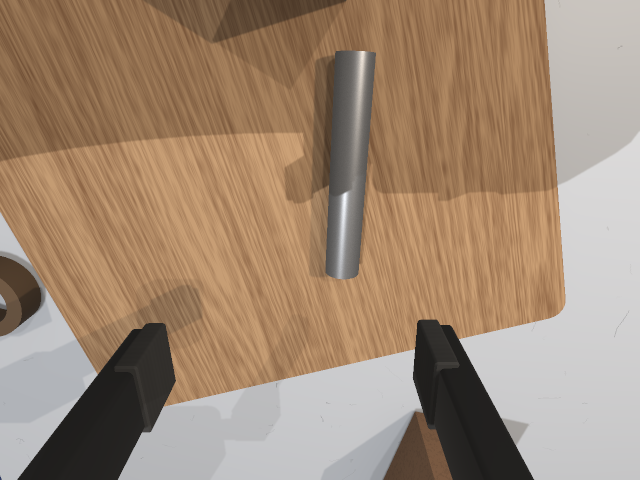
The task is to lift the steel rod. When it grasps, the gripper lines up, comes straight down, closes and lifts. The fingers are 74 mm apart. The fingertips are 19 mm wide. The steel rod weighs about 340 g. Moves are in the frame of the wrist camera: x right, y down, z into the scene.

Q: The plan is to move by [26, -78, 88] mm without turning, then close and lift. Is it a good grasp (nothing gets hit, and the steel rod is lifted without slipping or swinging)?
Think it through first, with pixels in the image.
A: Open fingertips: [283, 156] and [425, 154]
Their height above the table: 27 mm
Way in: clear.
Between the pads: nothing. They close 6 mm short of it.
Answer: No

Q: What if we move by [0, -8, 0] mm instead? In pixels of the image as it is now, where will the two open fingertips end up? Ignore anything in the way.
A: [172, 327] and [415, 324]

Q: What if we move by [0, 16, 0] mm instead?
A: [171, 406] and [414, 403]

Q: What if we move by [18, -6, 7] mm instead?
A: [236, 329] and [467, 326]

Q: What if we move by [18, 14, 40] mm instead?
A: [251, 360] and [434, 357]
